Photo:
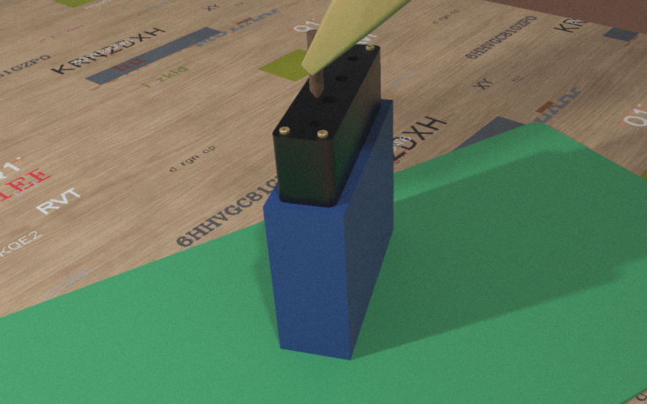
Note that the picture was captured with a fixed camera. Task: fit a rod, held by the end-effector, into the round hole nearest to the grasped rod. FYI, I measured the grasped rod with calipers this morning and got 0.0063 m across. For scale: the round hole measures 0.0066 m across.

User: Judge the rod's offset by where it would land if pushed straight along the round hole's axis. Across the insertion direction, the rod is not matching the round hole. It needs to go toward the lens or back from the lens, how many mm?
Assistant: Toward the lens, 3 mm.

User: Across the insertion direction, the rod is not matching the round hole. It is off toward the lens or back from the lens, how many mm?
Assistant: Back from the lens, 3 mm.

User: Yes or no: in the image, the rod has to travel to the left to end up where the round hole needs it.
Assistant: Yes
